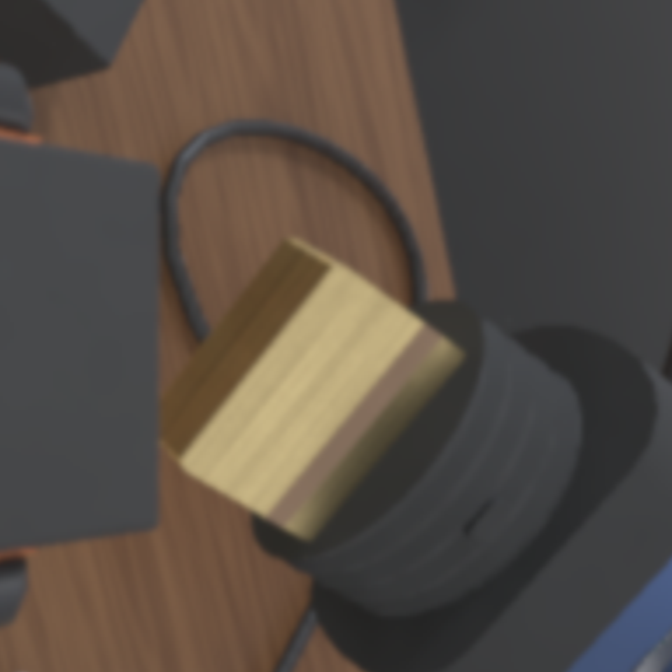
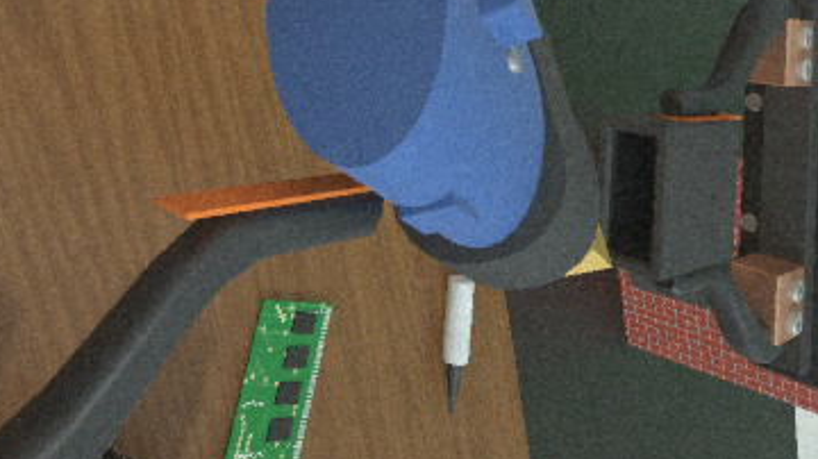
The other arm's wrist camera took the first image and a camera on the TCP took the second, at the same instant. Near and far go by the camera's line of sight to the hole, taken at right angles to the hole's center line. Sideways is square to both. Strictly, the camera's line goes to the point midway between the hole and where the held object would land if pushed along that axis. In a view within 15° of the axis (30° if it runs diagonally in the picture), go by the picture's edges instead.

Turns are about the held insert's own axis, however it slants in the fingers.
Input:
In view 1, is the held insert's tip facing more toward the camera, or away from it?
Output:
toward
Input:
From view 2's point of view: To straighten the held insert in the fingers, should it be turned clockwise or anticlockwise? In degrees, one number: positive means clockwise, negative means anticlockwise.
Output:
26
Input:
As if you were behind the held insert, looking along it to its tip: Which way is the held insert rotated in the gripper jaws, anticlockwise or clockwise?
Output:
anticlockwise
